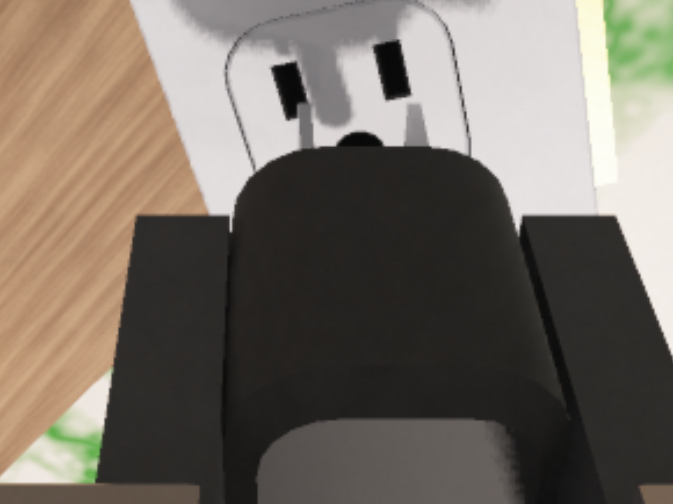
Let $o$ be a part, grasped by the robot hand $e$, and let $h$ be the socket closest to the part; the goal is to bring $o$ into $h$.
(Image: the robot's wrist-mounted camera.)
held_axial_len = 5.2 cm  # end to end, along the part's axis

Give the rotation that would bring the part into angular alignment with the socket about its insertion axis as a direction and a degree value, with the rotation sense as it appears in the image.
anticlockwise 15 deg
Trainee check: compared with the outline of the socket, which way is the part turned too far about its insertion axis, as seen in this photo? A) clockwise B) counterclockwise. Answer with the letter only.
A
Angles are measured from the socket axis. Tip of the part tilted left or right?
Left
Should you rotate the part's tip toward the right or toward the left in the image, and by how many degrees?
Toward the right, 2°
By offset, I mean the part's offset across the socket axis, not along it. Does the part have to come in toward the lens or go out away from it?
in
